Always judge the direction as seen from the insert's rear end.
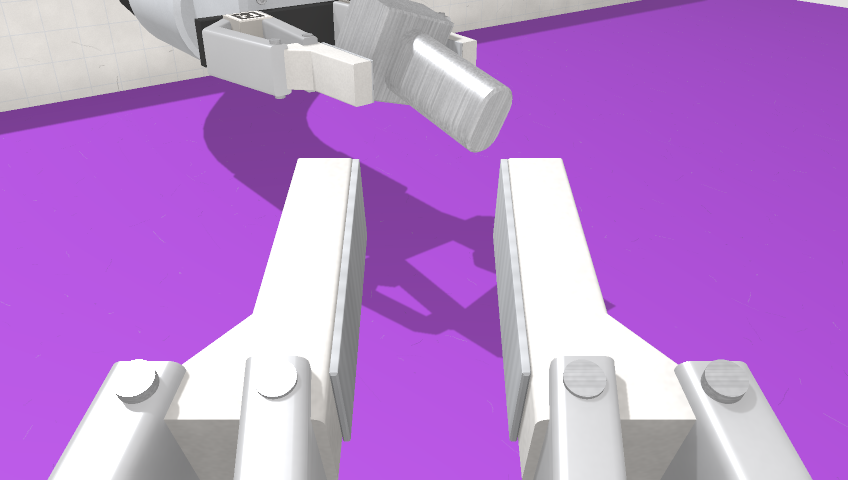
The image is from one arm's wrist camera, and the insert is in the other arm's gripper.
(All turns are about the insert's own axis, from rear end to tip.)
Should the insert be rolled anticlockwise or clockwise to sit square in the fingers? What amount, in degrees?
Clockwise, 18 degrees

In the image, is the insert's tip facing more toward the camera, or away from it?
Toward
